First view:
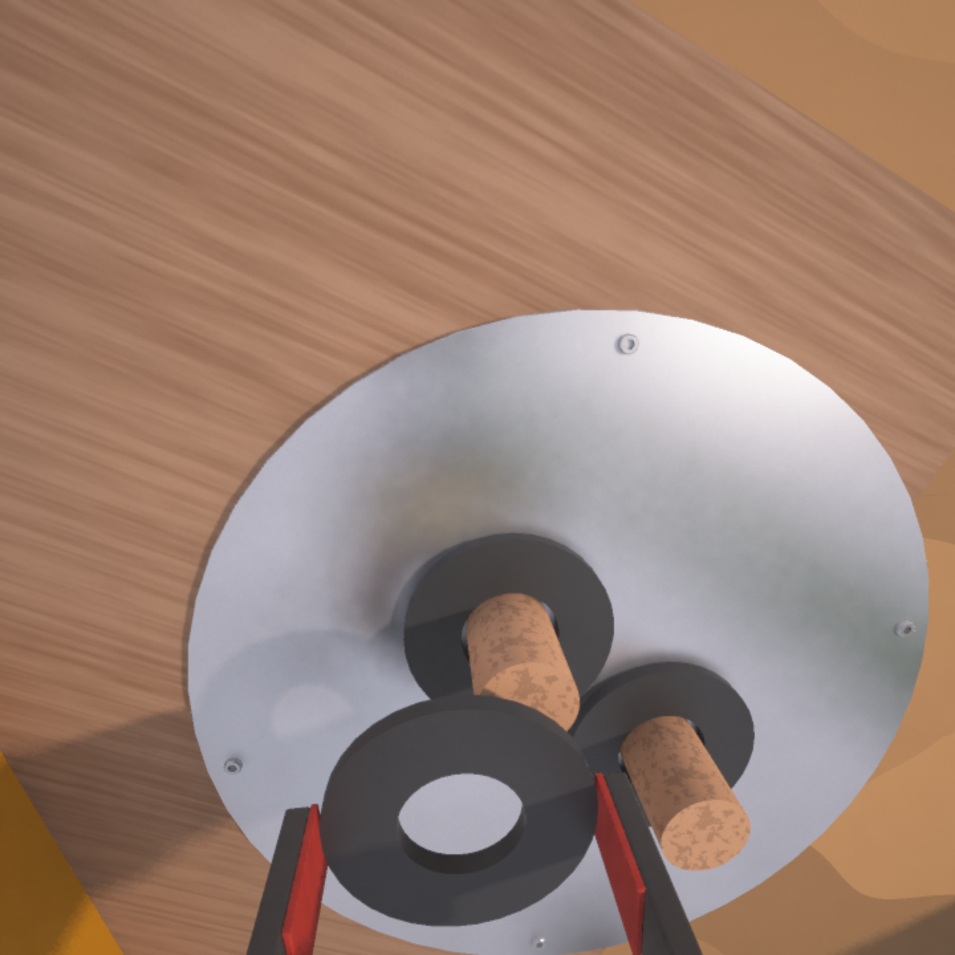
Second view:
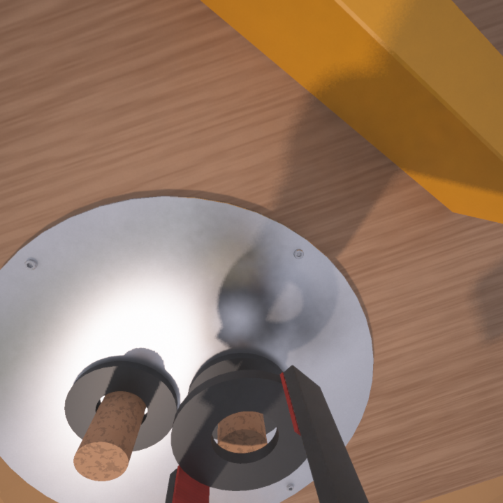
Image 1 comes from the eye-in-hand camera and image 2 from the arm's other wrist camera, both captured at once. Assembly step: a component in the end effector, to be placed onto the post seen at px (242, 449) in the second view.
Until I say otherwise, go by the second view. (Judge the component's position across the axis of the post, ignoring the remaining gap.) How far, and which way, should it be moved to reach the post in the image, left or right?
1.4 mm left
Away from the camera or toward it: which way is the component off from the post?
toward
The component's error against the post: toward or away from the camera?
Toward
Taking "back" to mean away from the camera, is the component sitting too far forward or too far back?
too far forward
